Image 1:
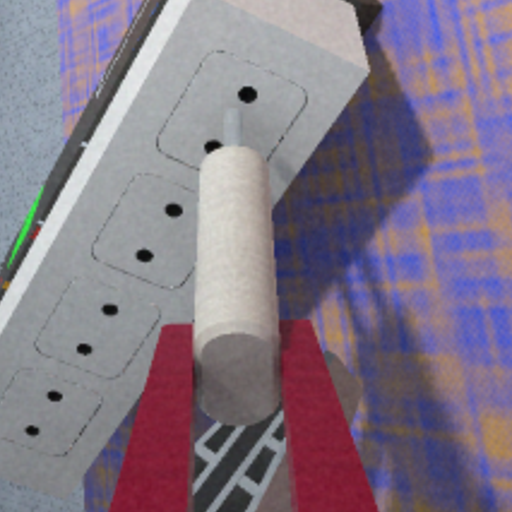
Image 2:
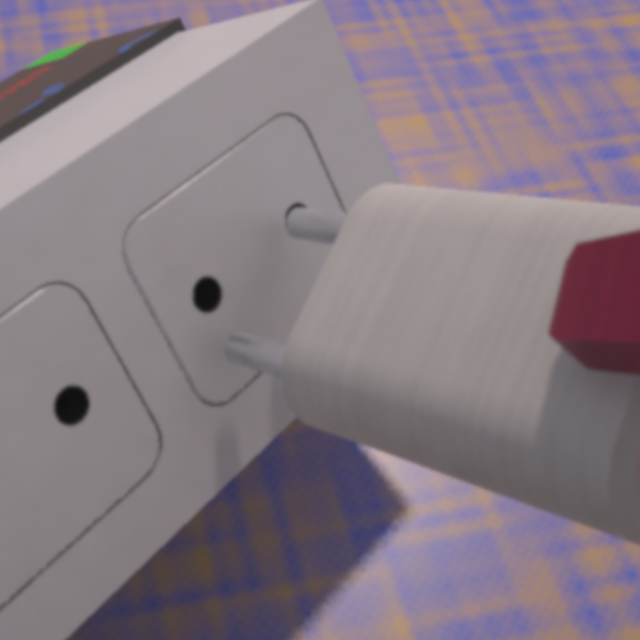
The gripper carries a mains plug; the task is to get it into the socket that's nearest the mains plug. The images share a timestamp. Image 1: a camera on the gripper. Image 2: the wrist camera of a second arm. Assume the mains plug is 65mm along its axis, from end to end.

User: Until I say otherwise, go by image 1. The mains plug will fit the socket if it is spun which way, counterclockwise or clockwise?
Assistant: clockwise

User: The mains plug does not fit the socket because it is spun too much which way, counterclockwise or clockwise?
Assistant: counterclockwise

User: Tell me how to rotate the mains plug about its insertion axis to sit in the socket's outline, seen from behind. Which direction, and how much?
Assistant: Clockwise, 29 degrees

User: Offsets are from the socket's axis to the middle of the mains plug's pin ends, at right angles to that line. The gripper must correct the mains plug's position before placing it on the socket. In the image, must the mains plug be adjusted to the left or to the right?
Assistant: To the left

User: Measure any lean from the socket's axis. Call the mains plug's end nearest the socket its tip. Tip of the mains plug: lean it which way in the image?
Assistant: Right

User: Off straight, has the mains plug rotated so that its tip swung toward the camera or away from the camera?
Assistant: Toward the camera

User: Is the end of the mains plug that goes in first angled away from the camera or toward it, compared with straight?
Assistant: toward

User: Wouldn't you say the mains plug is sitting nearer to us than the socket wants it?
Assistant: No

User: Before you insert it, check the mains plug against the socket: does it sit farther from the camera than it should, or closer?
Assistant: Farther
